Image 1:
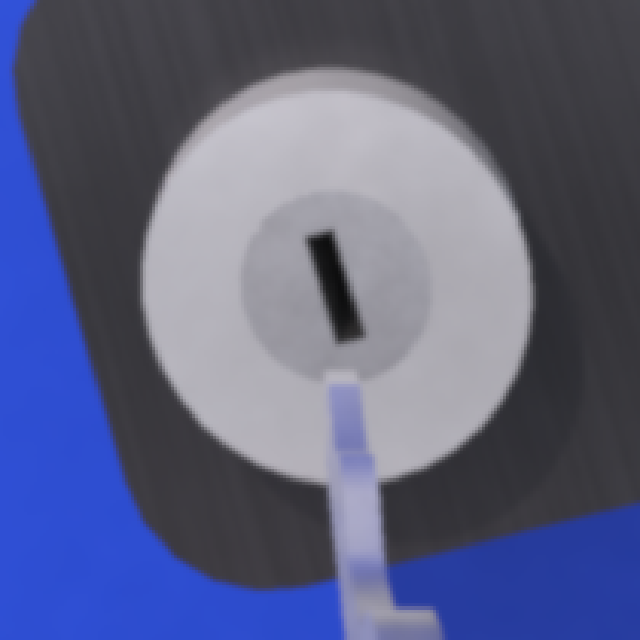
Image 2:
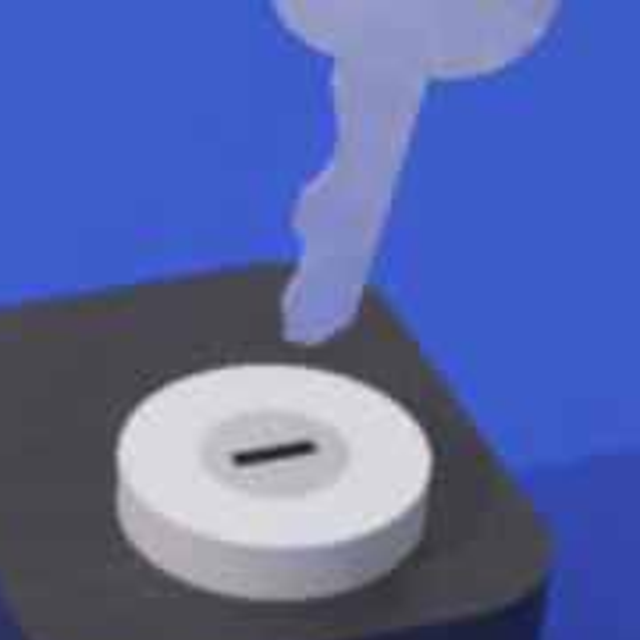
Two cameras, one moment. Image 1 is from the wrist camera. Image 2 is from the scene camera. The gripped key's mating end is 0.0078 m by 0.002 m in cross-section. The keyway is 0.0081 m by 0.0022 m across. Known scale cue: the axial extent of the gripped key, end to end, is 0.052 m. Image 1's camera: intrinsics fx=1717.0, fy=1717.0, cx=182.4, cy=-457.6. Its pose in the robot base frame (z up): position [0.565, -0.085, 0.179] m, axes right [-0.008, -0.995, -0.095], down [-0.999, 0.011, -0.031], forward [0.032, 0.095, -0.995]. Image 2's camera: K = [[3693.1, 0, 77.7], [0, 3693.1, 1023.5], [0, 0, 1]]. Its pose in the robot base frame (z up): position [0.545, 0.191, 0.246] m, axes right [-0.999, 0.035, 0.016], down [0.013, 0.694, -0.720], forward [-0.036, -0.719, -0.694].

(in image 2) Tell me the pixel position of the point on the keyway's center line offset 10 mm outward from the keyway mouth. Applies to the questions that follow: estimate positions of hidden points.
(280, 360)
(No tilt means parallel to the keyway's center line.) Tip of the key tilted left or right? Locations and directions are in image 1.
Left
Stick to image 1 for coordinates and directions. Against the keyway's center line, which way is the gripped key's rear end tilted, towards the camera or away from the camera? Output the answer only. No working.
away
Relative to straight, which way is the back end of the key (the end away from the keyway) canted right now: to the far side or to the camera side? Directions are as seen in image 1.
Far side
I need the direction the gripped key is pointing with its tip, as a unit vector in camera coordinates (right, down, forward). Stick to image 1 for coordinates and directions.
[0.00, -0.19, 0.98]
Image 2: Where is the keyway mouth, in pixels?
(274, 453)
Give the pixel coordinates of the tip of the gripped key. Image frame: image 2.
(299, 337)
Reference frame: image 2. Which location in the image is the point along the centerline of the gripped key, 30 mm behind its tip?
(395, 21)
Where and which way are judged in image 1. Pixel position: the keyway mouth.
(335, 286)
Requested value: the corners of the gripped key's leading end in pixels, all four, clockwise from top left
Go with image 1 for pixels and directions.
(324, 370), (354, 370), (354, 402), (323, 402)
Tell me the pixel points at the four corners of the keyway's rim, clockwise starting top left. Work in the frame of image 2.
(228, 454), (311, 439), (320, 453), (236, 468)
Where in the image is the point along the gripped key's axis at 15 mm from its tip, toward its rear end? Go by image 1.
(363, 563)
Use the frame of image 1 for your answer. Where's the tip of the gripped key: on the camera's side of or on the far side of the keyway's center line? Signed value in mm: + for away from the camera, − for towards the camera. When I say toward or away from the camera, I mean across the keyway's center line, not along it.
1.6
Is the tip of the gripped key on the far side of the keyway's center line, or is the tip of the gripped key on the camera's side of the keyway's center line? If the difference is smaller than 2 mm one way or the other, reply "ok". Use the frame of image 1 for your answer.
ok
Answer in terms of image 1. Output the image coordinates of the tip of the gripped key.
(339, 386)
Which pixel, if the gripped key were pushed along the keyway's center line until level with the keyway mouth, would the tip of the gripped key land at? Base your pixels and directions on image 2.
(292, 451)
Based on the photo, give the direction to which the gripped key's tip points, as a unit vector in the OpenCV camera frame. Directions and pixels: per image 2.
[-0.23, 0.77, 0.60]
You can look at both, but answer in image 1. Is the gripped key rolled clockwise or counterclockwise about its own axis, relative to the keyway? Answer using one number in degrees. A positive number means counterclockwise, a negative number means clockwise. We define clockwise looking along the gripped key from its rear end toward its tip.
-17
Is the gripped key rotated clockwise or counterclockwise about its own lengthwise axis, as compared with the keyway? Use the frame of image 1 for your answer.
clockwise
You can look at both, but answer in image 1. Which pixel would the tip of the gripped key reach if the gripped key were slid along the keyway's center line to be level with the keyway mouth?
(340, 309)
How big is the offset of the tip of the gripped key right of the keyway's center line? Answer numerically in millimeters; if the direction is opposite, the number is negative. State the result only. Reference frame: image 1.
0.4
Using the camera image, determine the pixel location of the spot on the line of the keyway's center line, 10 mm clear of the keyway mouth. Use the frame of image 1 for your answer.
(334, 347)
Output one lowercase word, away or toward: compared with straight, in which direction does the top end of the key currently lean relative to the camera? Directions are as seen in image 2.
away
